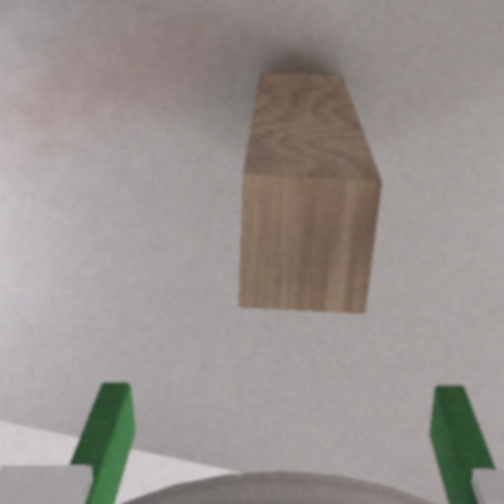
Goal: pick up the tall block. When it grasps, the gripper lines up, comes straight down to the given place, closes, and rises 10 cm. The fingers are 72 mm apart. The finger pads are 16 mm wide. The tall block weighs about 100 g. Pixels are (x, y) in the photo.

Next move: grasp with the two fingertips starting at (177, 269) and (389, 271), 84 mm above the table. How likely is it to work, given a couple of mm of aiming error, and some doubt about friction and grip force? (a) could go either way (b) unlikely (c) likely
a
